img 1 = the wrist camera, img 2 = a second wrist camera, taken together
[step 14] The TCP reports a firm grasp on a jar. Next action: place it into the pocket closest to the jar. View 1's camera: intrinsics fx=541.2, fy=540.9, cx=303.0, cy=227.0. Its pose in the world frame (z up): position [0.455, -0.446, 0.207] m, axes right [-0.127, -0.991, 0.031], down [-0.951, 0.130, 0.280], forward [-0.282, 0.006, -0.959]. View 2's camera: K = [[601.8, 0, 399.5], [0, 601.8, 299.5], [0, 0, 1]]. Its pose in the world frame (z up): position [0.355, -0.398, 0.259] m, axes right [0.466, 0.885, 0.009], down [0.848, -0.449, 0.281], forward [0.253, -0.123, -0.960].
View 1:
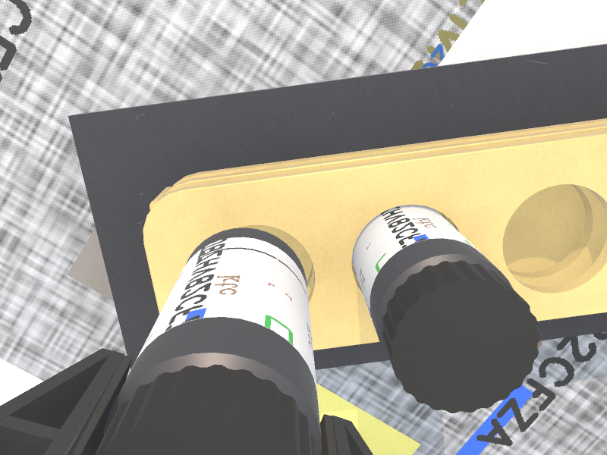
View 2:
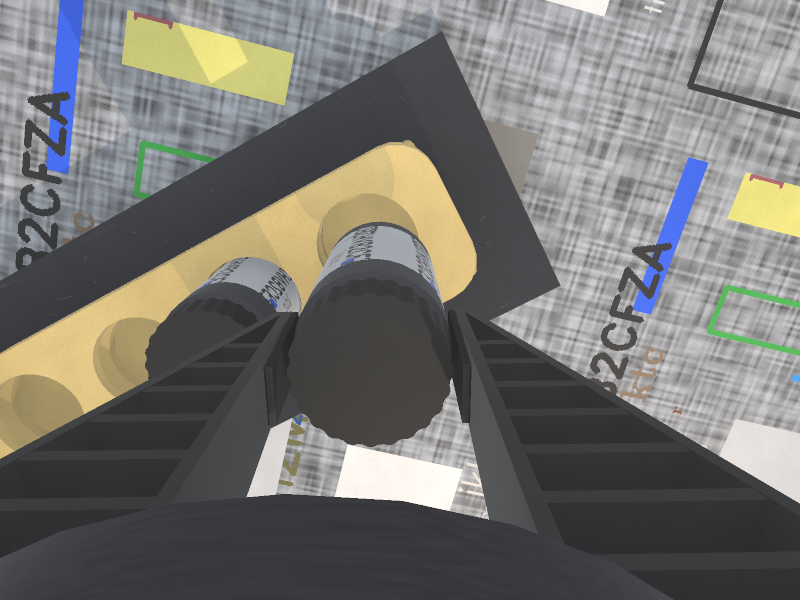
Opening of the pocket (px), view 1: [258, 279]
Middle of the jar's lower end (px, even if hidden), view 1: [244, 284]
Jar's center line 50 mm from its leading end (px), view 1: [227, 378]
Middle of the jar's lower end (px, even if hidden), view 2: [379, 273]
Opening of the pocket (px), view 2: [367, 244]
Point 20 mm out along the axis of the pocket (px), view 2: [365, 256]
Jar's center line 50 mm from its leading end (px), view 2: [375, 318]
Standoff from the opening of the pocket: 21.3 mm
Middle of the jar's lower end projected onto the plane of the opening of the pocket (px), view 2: [381, 259]
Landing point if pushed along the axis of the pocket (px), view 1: [249, 260]

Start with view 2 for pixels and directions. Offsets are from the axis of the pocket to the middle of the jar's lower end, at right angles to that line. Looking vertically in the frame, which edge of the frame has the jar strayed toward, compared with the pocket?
The bottom edge

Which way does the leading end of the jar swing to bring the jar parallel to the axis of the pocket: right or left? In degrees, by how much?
0°

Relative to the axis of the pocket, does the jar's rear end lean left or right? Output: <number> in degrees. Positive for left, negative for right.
0

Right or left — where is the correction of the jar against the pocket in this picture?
Left

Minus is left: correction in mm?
-4.9 mm
